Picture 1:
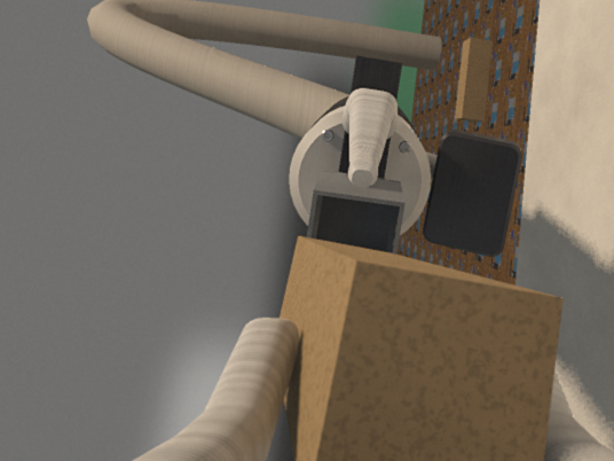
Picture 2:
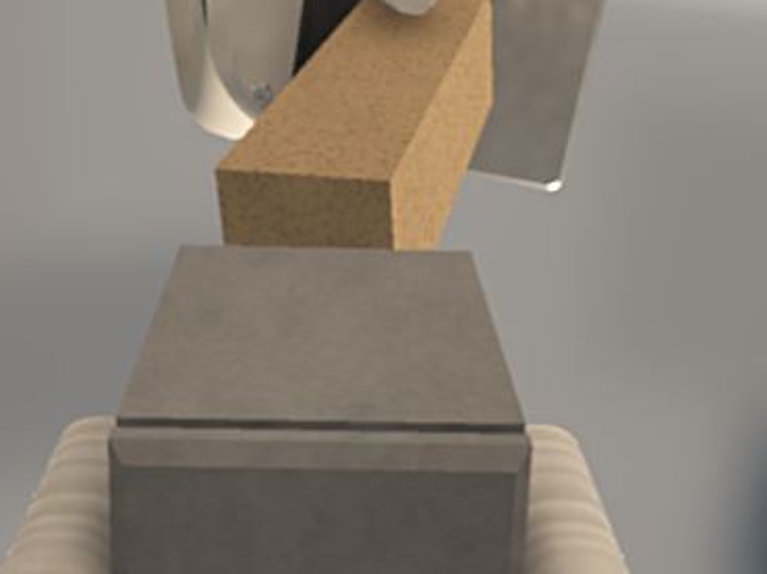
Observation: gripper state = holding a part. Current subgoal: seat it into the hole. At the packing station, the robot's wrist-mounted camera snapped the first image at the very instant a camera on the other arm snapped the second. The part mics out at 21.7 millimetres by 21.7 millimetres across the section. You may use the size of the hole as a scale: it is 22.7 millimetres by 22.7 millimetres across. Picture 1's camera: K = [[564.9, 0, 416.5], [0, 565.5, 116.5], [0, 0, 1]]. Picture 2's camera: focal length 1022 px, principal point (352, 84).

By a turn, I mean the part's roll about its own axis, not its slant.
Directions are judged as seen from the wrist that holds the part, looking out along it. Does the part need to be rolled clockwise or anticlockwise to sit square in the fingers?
anticlockwise
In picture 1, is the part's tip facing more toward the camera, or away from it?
away
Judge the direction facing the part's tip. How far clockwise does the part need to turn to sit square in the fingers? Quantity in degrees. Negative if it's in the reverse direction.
+9
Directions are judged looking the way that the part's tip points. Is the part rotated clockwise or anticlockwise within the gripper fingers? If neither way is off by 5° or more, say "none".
clockwise
